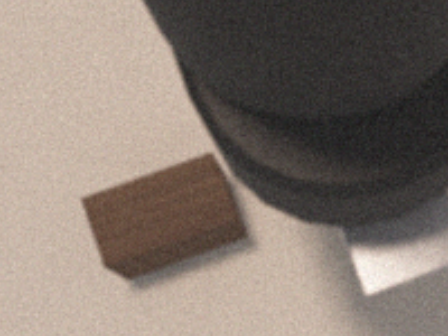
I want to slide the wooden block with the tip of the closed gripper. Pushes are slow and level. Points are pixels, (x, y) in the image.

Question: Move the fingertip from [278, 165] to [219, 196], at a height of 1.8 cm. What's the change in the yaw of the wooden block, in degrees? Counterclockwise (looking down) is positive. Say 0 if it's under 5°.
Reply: 0
